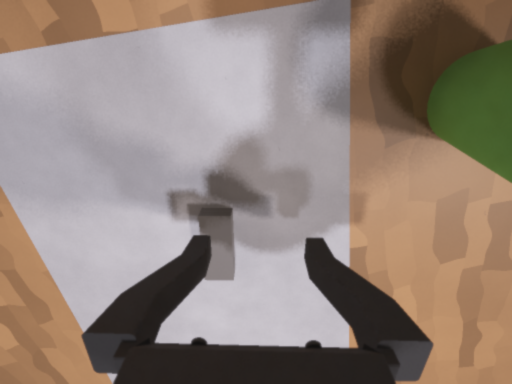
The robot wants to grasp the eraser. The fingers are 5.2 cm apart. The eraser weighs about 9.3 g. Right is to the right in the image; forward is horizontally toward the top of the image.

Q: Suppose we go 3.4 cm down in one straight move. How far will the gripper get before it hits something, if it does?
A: About 2.2 cm
